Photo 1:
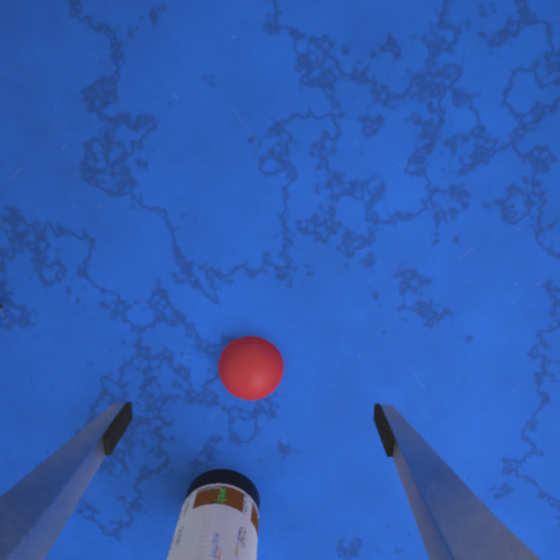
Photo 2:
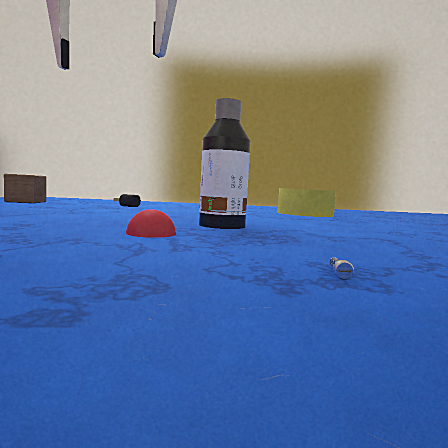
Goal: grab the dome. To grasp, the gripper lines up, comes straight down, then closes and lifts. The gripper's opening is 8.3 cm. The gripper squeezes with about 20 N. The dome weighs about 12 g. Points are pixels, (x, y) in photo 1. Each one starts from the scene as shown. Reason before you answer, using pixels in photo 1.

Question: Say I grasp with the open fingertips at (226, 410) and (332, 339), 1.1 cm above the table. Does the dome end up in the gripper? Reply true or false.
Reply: Way in: clear.
The fingers overlap it by 0.9 cm from their tips.
They meet a corner or a slope.
That's too steep for friction to hold.
Answer: false

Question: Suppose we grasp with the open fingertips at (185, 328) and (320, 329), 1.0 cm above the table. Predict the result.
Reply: Way in: clear.
Between the pads: nothing. They close 0.8 cm to the side of it.
Answer: The fingers miss it, and close on air.
